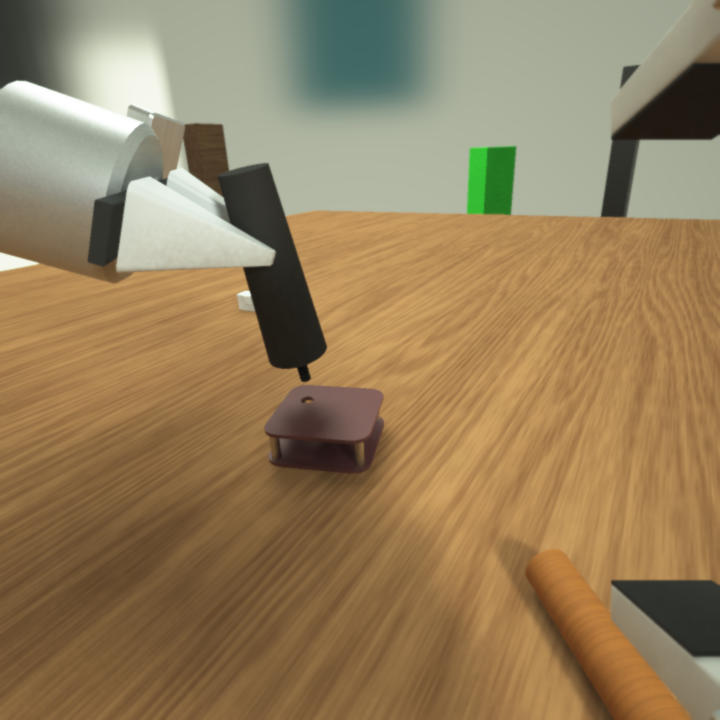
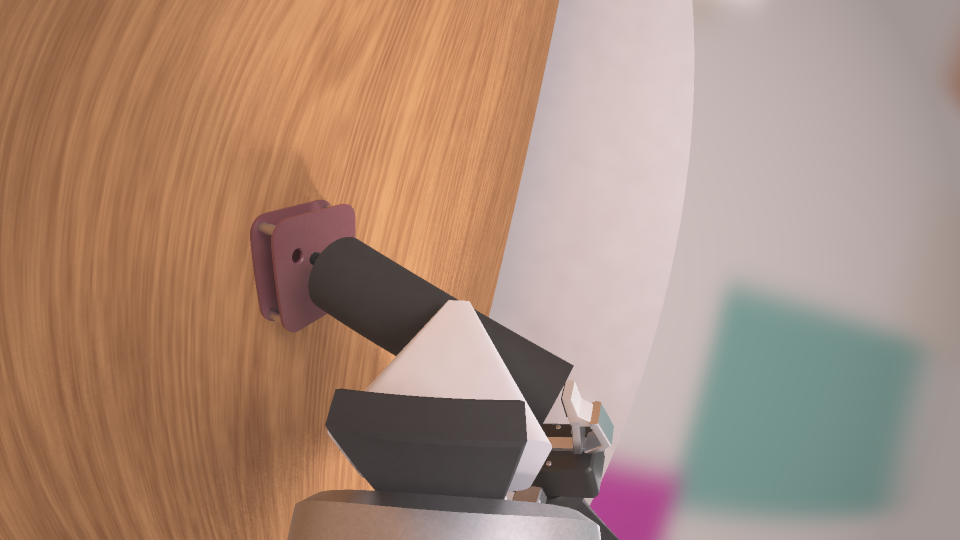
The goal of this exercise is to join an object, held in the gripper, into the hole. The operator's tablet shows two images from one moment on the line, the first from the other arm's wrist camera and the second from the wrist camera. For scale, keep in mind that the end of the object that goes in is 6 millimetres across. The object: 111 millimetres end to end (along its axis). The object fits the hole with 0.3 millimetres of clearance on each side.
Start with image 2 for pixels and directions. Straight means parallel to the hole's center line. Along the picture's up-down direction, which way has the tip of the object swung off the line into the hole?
Upward
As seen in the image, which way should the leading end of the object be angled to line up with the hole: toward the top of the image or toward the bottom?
bottom
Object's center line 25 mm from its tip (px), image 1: [294, 340]
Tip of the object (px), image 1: [305, 379]
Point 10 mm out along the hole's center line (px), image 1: [305, 383]
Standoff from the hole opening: 11.7 mm
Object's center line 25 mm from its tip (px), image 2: [352, 282]
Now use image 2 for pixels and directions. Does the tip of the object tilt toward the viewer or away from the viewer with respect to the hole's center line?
Away
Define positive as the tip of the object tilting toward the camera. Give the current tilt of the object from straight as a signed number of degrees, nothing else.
-2.1
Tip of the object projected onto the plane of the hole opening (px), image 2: [297, 252]
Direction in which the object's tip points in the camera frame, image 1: [0.19, 0.85, 0.49]
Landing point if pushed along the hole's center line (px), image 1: [307, 398]
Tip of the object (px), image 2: [314, 257]
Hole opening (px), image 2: [298, 256]
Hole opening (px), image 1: [307, 399]
